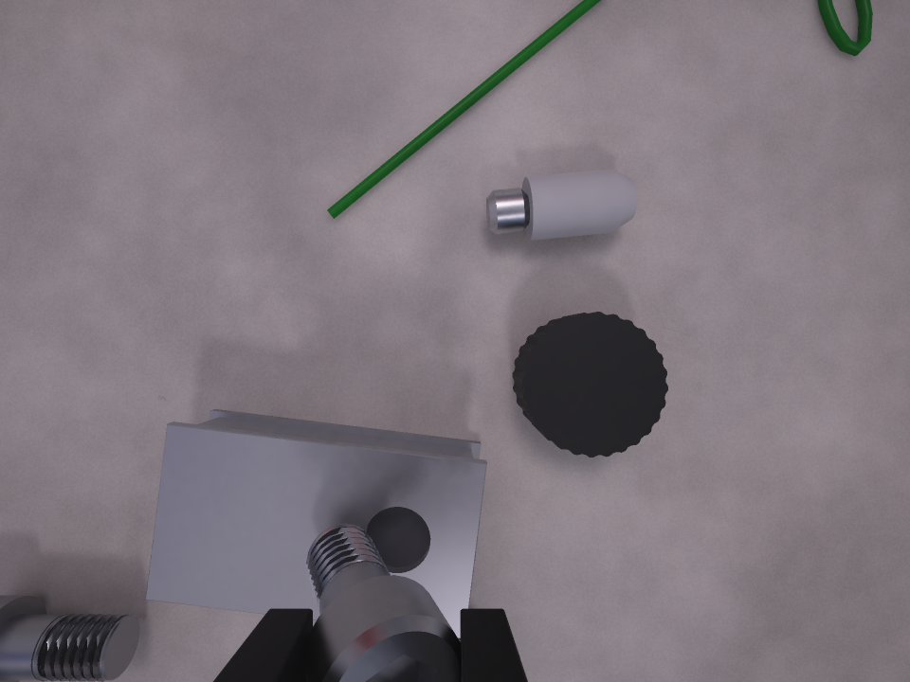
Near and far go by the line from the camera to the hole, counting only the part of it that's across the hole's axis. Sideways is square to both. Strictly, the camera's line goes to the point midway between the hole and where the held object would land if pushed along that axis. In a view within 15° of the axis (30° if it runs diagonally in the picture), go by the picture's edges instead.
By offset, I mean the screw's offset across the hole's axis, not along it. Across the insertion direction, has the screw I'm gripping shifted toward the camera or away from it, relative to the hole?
It has shifted away from the camera.
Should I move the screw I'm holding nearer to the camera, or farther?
I should move it nearer.
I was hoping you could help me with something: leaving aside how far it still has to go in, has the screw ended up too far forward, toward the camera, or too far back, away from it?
back
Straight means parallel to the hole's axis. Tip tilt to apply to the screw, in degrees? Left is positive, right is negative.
-24°
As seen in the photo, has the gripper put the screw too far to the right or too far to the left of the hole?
It has put it too far to the left.
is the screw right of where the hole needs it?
no
